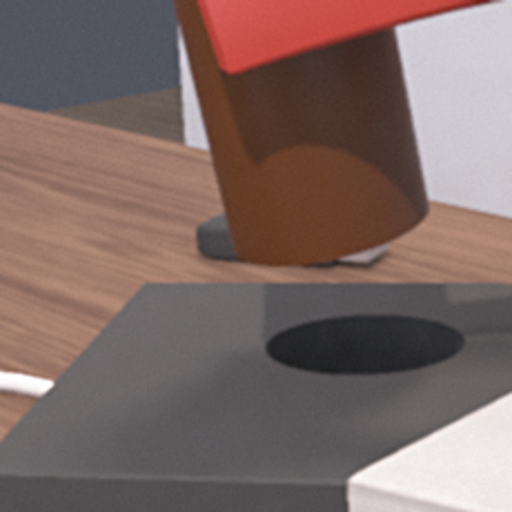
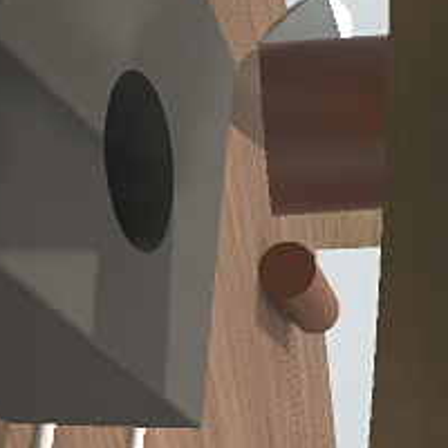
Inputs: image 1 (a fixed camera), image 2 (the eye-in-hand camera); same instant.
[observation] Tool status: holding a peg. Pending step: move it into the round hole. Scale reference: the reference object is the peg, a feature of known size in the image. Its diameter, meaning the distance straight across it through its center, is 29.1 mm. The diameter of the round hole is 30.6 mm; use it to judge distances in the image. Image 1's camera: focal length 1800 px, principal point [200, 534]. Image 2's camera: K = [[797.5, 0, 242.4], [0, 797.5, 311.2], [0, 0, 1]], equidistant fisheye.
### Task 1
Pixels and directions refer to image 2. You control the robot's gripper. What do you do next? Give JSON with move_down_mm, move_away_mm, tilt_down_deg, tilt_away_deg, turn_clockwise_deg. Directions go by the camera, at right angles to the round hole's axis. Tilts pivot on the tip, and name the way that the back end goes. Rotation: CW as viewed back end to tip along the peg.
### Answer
{"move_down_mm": 3.4, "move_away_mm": -6.6, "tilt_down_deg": 0, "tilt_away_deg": -11, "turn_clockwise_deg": 0}
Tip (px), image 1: [330, 227]
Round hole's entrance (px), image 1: [364, 343]
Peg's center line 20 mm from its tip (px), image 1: [301, 94]
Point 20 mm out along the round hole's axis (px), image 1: [361, 214]
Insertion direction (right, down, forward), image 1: [0.06, 0.92, 0.40]
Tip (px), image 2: [266, 129]
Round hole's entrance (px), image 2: [142, 161]
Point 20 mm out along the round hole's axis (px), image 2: [260, 150]
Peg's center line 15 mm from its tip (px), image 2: [356, 123]
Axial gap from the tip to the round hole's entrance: 19.7 mm
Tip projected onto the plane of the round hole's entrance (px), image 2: [154, 139]
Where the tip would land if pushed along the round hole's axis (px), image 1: [335, 356]

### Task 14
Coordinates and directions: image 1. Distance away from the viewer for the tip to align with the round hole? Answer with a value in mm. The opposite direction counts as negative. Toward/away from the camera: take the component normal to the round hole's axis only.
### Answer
+5.9

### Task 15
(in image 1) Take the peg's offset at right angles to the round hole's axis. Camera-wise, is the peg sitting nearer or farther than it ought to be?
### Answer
nearer

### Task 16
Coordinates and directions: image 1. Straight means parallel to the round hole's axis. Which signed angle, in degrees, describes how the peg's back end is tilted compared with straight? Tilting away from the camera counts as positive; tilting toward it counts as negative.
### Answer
-4.3°

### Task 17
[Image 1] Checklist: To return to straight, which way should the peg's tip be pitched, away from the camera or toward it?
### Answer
The tip should be pitched 4.3° toward the camera.
